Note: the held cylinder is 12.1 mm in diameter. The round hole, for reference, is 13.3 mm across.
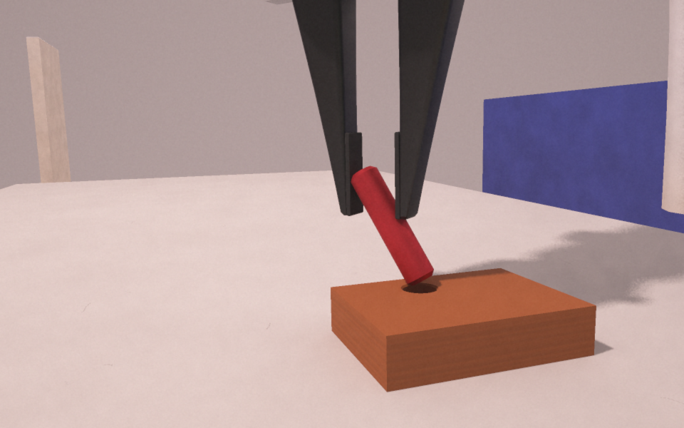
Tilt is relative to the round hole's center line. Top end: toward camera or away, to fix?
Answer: toward
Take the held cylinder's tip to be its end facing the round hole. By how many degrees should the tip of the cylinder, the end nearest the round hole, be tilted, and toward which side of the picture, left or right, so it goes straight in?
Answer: 29° to the left
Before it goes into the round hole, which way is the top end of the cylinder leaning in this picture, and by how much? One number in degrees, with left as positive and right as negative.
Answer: 29°
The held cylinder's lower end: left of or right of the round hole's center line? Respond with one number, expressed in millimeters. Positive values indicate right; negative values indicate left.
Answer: 1.2
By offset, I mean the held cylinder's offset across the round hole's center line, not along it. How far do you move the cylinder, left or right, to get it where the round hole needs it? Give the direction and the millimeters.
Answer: 1.2 mm left
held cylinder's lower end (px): [422, 280]
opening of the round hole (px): [419, 287]
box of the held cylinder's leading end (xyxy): [413, 275, 432, 285]
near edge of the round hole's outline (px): [419, 292]
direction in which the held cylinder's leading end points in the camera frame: [0.48, 0.87, -0.13]
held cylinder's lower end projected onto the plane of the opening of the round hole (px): [422, 286]
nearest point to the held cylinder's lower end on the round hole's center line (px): [419, 281]
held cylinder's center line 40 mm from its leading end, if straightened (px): [422, 179]
